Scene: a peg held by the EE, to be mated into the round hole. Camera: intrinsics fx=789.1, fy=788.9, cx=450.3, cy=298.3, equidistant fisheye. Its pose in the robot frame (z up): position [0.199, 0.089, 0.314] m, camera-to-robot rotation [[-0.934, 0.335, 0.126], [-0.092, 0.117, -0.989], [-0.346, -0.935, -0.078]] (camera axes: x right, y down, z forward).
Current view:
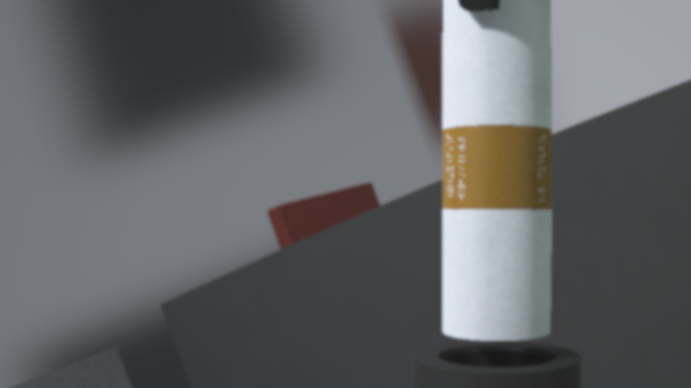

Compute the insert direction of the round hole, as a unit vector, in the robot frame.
[0.35, 0.00, -0.94]
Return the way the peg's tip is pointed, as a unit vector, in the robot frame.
[0.35, 0.00, -0.94]
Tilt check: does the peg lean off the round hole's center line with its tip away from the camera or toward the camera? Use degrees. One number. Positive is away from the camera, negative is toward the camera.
0
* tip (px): (496, 331)
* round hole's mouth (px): (497, 355)
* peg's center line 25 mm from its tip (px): (497, 198)
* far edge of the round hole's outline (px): (497, 345)
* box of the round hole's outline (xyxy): [442, 345, 551, 366]
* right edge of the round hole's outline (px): (551, 356)
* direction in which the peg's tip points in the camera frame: [0.00, 0.99, 0.12]
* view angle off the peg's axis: 81°
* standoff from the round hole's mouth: 0.5 cm
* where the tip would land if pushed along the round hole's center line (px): (496, 355)
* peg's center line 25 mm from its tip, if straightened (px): (497, 198)
